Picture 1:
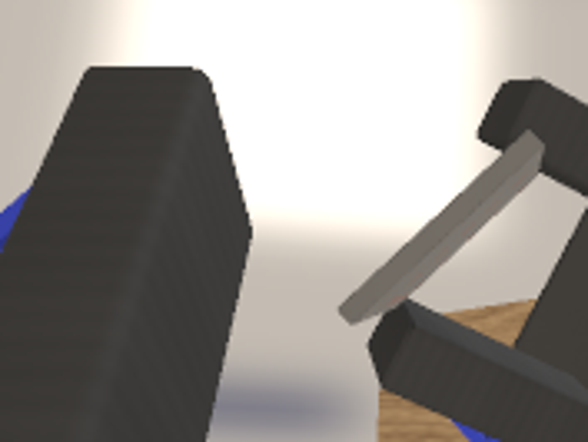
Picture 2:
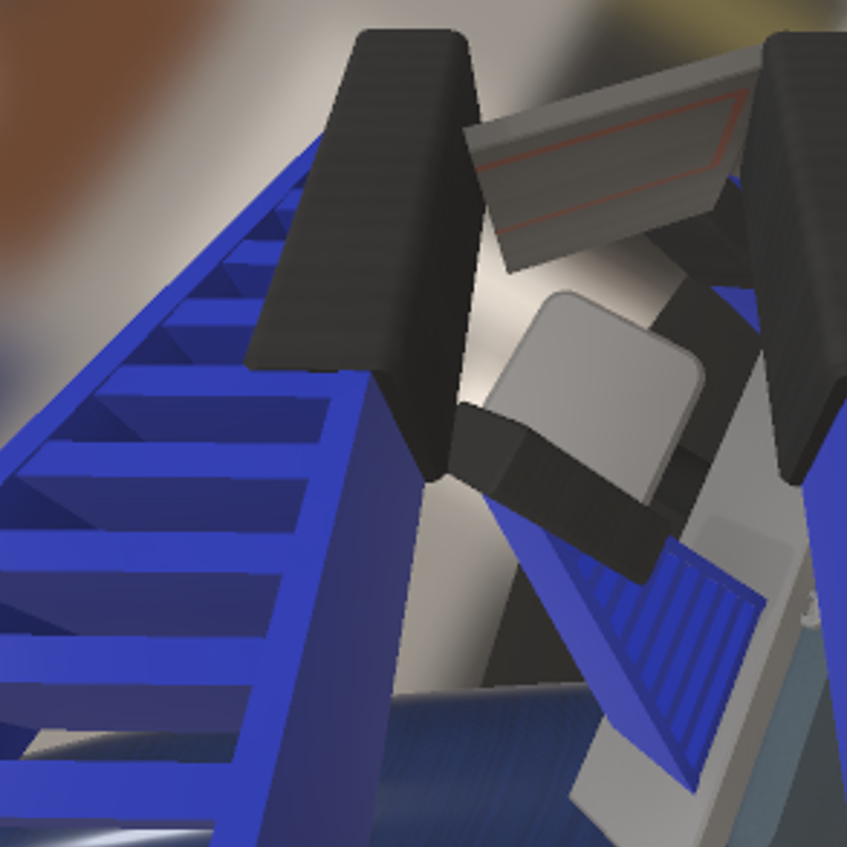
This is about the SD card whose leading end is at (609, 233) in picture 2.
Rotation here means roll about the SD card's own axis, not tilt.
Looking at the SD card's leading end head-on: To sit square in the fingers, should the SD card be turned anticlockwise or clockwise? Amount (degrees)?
20° anticlockwise
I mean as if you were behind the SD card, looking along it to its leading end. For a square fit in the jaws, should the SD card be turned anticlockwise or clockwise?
Clockwise
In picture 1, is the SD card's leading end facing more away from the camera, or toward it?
Toward
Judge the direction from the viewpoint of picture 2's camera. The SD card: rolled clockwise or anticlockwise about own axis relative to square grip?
Anticlockwise
